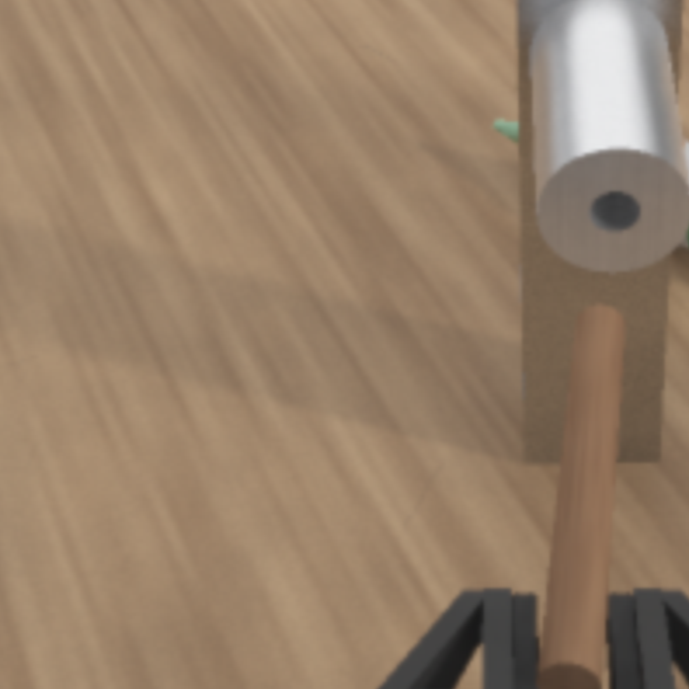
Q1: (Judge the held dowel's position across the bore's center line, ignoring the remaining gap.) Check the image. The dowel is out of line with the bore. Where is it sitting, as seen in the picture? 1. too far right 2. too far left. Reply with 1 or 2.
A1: 2

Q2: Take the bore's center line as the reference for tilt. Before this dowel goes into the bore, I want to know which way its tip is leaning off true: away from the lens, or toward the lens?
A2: Away from the lens

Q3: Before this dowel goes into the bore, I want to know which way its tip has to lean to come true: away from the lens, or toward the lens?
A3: Toward the lens

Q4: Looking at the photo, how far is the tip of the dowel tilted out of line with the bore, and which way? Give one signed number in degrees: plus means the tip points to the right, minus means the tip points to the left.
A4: 5°

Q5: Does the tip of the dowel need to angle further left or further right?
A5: Further left
